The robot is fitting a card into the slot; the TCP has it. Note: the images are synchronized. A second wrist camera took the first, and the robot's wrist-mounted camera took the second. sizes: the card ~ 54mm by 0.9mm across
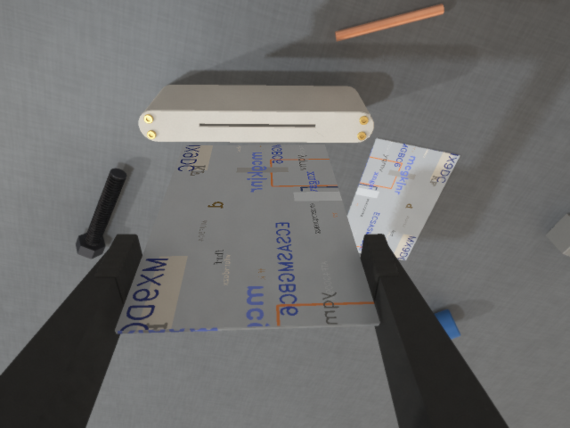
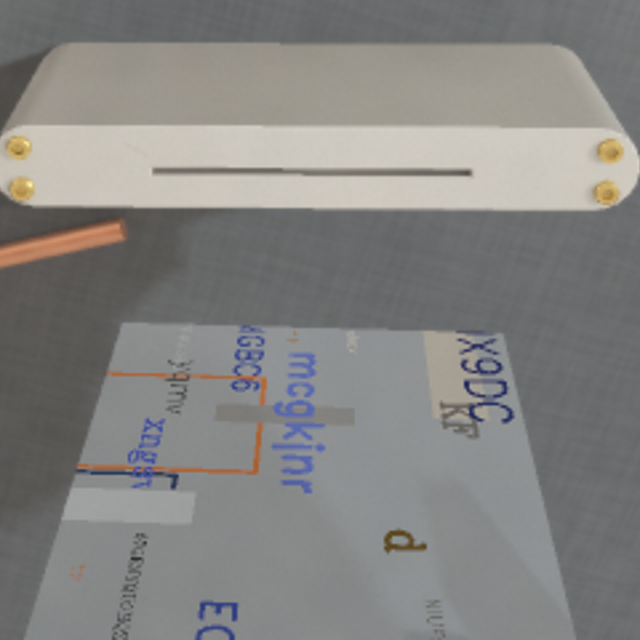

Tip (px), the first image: (254, 145)
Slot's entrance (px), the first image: (257, 125)
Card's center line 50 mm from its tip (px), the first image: (252, 223)
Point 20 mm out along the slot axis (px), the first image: (256, 143)
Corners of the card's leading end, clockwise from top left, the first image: (186, 145), (321, 144), (321, 146), (187, 147)
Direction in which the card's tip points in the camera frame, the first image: [-0.05, -0.58, 0.82]
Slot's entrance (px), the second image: (310, 173)
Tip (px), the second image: (311, 329)
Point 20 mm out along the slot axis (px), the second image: (312, 231)
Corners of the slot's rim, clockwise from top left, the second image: (157, 168), (464, 170), (464, 177), (158, 175)
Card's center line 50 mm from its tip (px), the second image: (301, 606)
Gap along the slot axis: 36.7 mm
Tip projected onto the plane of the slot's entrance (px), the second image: (308, 206)
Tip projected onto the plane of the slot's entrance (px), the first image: (258, 112)
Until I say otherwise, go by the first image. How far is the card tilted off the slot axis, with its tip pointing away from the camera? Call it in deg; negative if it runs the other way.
-1
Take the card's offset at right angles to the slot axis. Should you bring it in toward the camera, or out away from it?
Out away from it
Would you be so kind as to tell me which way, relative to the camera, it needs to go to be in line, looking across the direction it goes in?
Away from the camera
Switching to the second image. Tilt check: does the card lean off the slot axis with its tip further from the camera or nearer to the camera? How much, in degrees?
Further, 1°
